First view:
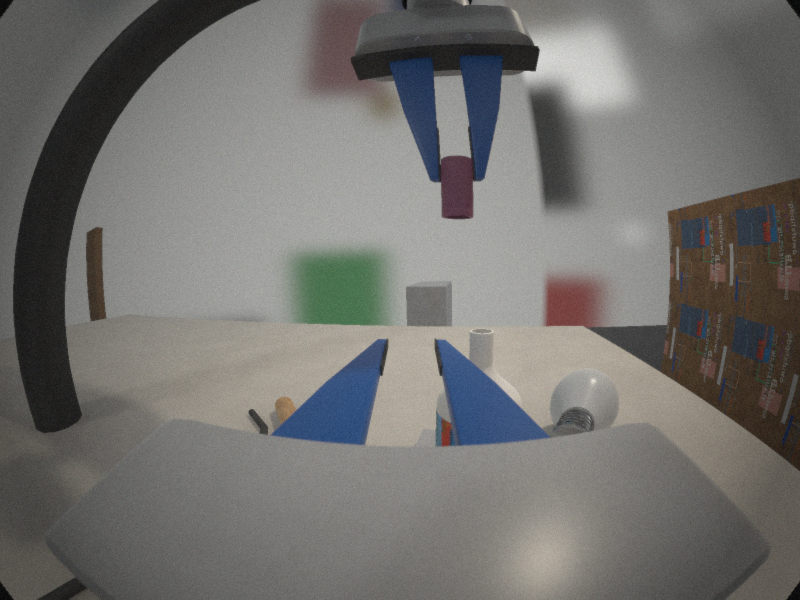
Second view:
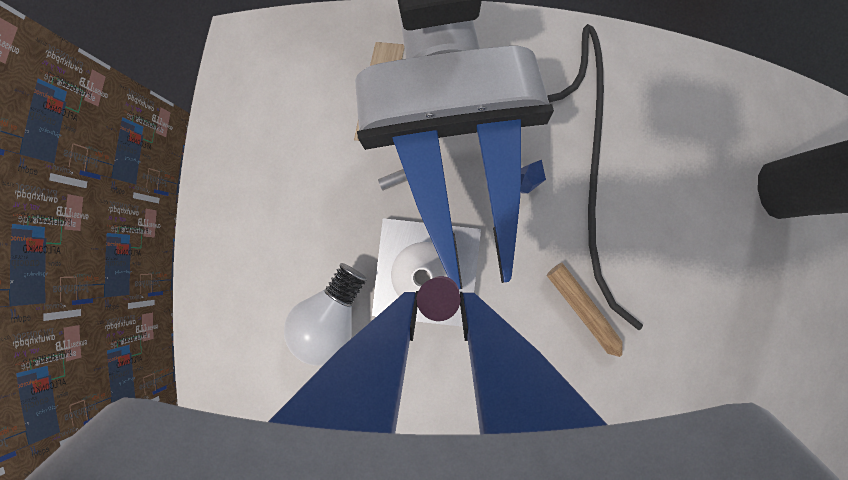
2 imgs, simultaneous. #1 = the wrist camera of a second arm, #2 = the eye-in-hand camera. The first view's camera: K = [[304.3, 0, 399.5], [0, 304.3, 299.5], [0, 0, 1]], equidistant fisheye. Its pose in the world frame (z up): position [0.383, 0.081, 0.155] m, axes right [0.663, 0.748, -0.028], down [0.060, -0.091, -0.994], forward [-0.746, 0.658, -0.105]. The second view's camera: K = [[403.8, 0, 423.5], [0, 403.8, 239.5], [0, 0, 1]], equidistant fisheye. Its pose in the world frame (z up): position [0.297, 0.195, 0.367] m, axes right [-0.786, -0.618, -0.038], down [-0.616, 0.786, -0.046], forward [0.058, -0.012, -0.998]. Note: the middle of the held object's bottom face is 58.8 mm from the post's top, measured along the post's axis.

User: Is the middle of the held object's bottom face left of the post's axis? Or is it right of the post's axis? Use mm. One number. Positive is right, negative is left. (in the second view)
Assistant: 12
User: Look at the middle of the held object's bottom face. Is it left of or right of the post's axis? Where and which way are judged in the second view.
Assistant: Right
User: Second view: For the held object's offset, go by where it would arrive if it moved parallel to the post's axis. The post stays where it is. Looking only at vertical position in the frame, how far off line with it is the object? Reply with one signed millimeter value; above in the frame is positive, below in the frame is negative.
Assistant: -5 mm
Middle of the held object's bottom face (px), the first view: (457, 217)
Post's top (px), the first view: (482, 331)
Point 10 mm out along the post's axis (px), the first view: (482, 311)
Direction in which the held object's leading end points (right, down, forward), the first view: [-0.01, 0.99, 0.13]
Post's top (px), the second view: (421, 278)
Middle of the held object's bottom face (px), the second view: (441, 294)
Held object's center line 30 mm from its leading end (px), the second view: (438, 299)
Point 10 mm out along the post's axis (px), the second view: (420, 278)
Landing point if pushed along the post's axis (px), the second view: (440, 285)
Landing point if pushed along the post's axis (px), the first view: (459, 329)
